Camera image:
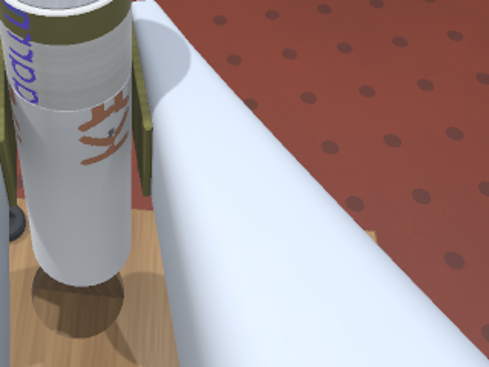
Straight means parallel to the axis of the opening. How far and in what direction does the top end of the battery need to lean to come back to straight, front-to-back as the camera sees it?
4° toward the camera

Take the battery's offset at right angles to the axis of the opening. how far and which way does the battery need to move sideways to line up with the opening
1.4 mm left
